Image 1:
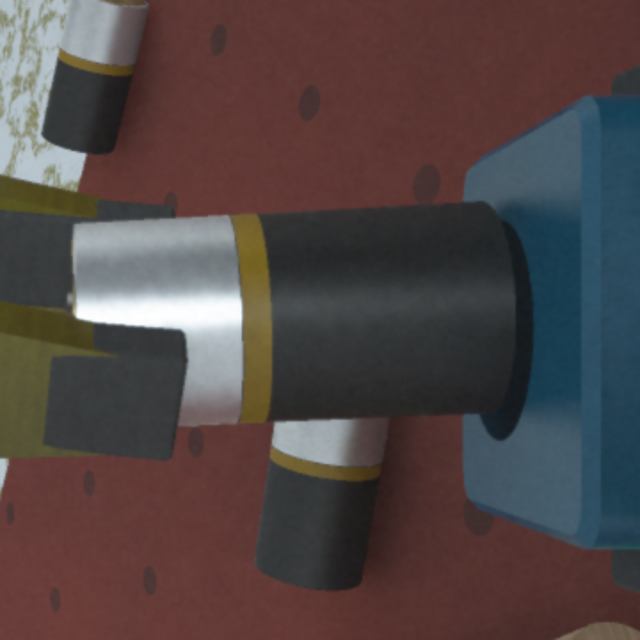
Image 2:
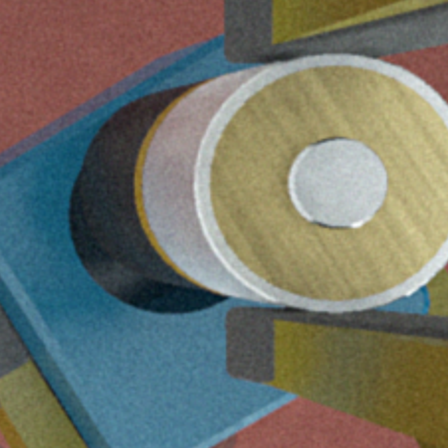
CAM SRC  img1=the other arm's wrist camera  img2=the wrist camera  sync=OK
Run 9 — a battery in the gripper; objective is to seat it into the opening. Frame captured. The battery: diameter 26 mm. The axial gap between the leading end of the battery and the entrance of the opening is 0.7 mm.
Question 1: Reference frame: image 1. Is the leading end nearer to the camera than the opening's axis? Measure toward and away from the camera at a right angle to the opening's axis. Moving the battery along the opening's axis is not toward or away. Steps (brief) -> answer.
Image 1: leading end at (486, 307), opening at (498, 331)
Image 2: leading end at (180, 186), opening at (170, 215)
Let g be the gap along the axis, d the offset away from image 1's camera, and s the offset downward in image 1
s ≈ -2.9 mm
In image 1 it looks 1.4 mm out along the axis: 0.96 g + 0.27 d = 1.4
In image 2 it looks -3.9 mm across the axis (down is positive): -0.89 d + 0.46 s = -3.9
Solving: g = 0.6 mm, d = 2.9 mm
Answer: No
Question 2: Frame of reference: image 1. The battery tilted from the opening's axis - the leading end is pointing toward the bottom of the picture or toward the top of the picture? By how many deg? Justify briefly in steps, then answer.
Leading end at (486, 307)
30 mm back along its center line: (237, 319)
If it were straight, that would be at (237, 308)
The difference has a component of 10.7 px toward the bottom of the picture
At about 8.02 px/mm, that's 10.7 / 8.02 = 1.3 mm
Its tail end leans asin(1.3 / 30) = 2° that way, so its leading end points toward the top of the picture
Answer: Up, 2°
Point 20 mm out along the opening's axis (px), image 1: (328, 331)
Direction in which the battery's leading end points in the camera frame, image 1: [0.99, -0.04, -0.10]
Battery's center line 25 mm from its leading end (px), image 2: (246, 184)
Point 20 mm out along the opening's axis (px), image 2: (226, 213)
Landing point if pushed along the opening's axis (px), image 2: (178, 186)
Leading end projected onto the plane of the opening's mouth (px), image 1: (491, 307)
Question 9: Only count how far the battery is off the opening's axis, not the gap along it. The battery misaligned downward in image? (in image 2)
No
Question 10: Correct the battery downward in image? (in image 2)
Yes
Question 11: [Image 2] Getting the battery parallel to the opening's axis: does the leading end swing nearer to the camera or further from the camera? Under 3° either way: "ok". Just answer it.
ok
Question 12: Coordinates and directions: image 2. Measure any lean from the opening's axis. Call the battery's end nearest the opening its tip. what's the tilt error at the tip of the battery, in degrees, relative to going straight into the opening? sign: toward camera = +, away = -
-2°
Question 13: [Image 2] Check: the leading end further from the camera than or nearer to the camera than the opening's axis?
Further
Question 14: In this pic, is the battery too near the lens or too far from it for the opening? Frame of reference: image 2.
Too far
